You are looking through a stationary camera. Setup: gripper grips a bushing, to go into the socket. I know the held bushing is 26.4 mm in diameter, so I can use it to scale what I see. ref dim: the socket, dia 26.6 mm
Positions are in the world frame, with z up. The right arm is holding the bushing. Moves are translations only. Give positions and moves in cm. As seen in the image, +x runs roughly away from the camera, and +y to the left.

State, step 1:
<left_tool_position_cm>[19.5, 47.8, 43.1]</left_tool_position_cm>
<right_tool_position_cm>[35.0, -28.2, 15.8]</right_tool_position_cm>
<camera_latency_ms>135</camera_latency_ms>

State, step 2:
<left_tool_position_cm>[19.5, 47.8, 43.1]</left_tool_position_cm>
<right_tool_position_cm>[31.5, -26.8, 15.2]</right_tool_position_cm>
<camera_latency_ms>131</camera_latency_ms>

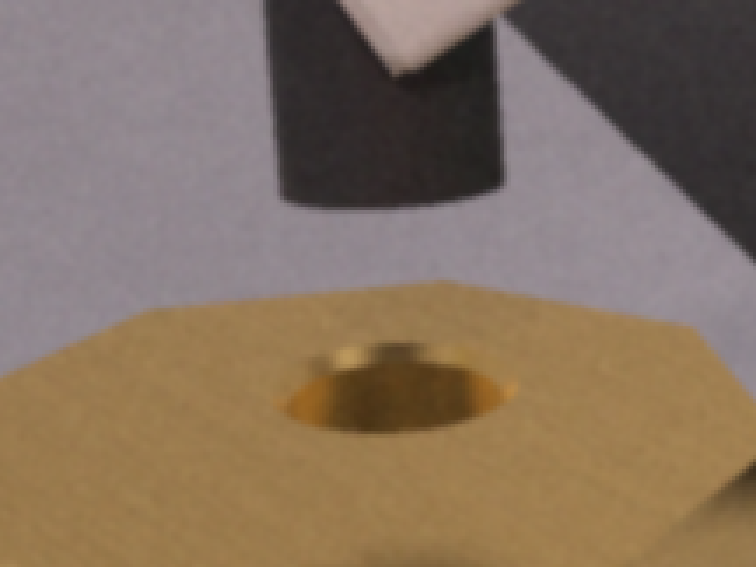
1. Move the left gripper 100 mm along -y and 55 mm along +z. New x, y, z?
[19.5, 37.8, 48.6]
